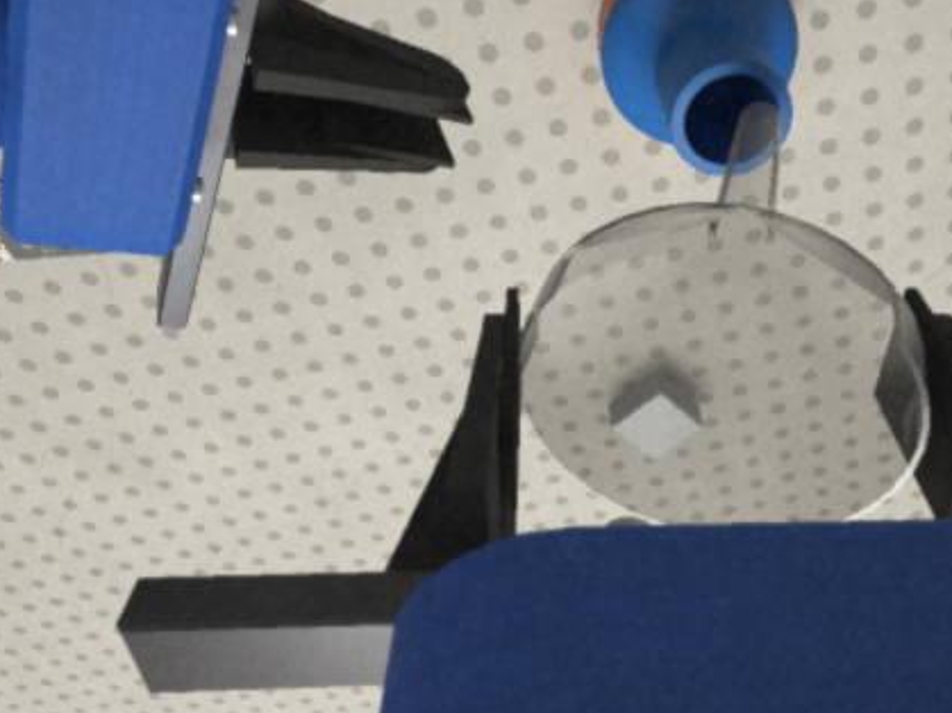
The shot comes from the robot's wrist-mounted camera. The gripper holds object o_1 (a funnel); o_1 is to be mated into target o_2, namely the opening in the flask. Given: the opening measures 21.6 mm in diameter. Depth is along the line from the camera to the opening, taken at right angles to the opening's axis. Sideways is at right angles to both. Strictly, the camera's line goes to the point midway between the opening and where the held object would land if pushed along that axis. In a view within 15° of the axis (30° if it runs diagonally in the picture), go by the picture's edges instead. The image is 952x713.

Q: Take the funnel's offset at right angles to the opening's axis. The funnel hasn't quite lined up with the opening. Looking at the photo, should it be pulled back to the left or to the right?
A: It should be pulled back to the left.

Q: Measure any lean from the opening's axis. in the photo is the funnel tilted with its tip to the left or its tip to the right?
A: right

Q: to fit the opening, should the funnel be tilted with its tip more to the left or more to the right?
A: left

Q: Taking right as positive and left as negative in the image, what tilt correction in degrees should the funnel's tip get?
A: -17°
